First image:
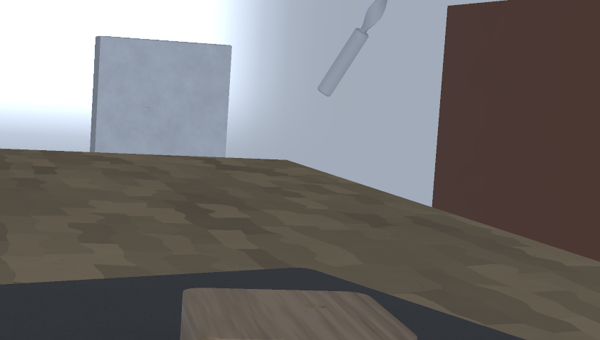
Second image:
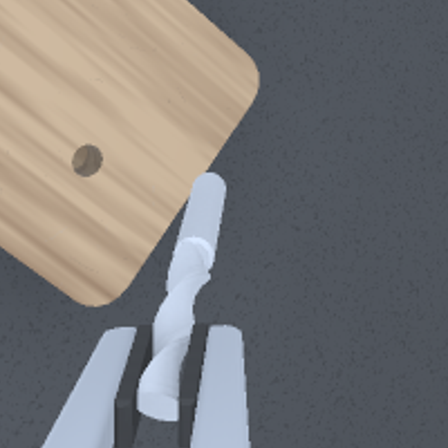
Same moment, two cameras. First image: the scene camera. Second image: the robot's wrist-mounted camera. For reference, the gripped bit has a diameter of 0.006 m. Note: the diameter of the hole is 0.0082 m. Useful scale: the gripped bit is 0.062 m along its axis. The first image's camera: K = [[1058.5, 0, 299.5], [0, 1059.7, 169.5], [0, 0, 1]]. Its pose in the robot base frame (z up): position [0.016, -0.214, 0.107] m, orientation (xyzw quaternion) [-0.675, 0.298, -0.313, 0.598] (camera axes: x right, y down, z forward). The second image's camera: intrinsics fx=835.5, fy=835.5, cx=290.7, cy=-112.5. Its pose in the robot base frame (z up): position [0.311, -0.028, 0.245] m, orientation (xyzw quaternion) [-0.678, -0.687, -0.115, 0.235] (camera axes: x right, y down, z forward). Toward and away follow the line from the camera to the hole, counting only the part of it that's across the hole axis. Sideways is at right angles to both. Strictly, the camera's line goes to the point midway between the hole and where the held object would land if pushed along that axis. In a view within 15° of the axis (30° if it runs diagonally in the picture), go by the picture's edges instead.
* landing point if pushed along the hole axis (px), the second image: [85, 141]
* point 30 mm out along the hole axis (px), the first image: [320, 230]
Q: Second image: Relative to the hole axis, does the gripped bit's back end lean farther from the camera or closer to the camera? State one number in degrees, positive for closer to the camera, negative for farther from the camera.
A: 21
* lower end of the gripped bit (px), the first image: [323, 93]
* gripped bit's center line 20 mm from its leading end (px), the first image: [351, 48]
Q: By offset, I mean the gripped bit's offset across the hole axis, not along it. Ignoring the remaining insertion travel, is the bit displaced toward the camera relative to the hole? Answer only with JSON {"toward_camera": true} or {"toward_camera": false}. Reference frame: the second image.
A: {"toward_camera": true}
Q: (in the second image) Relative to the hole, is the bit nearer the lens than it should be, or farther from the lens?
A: Nearer
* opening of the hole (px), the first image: [315, 306]
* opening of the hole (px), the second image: [87, 160]
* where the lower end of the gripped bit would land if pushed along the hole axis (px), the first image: [308, 308]
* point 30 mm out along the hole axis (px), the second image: [121, 176]
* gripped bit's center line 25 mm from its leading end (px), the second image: [195, 250]
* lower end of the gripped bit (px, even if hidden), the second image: [209, 187]
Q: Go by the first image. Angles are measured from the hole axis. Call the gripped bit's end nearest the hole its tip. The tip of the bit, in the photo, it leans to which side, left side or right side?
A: left
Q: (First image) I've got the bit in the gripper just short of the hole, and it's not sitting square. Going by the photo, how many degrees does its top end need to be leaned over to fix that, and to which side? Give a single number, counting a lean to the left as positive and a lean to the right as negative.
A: 29°
